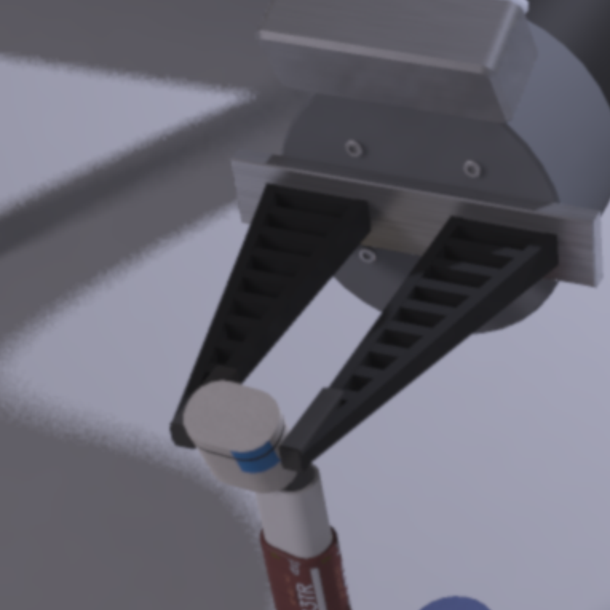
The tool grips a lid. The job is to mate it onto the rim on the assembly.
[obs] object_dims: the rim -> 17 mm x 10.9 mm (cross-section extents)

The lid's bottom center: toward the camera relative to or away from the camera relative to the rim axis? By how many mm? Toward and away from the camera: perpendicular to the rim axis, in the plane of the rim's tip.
away, 3.1 mm
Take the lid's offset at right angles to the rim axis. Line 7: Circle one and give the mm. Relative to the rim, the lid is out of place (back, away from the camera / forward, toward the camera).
Back, away from the camera, 3.1 mm
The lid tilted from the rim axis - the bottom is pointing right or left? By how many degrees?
right, 7°
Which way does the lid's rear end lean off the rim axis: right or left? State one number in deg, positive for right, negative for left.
-7
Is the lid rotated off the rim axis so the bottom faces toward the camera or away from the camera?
away
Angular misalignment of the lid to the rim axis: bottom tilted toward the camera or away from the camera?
away
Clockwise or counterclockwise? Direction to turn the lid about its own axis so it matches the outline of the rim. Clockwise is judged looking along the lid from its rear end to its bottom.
clockwise
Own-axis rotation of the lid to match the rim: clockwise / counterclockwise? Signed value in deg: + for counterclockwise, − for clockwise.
-12
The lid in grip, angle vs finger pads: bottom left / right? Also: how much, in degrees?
left, 6°
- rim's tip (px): (285, 472)
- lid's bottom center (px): (255, 459)
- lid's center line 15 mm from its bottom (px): (240, 432)
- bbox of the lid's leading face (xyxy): [210, 425, 301, 493]
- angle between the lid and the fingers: 114°
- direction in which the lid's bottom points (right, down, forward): [0.01, 0.52, 0.85]
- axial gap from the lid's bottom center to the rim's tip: 3.4 mm
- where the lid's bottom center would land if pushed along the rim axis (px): (257, 469)
